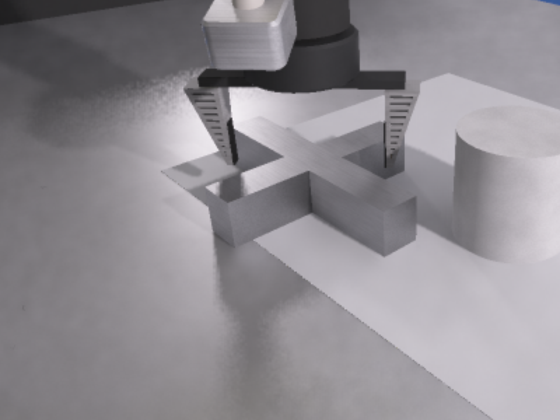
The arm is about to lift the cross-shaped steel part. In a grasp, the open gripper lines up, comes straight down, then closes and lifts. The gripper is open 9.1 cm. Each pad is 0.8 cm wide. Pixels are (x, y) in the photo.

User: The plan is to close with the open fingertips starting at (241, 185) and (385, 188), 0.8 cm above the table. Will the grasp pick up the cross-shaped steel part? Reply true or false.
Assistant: true
